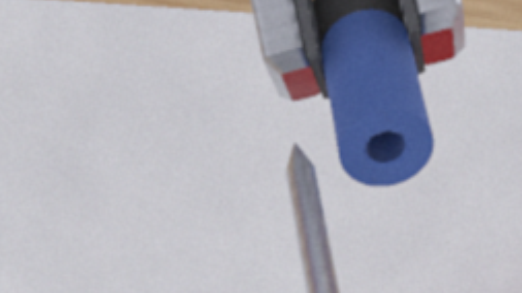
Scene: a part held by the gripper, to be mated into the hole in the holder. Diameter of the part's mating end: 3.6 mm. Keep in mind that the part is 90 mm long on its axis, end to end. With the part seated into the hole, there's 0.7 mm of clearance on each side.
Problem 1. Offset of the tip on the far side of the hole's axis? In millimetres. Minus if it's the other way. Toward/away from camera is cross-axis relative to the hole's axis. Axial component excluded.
-10

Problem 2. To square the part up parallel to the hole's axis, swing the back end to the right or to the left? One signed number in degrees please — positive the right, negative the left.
-2

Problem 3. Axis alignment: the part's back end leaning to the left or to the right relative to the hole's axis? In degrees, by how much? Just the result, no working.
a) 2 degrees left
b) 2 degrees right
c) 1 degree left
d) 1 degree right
b
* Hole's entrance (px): [386, 149]
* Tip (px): [295, 144]
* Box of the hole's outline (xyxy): [366, 133, 405, 164]
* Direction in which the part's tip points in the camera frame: [-0.01, -0.72, 0.69]
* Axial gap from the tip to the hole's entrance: 9 mm
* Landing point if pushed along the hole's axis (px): [289, 100]
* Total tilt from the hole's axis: 2 degrees
